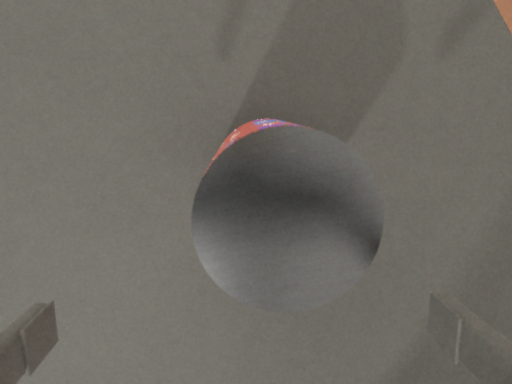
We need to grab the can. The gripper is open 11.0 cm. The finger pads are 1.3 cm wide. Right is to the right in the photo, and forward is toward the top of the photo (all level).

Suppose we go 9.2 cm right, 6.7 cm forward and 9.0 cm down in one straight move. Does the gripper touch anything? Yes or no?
Yes
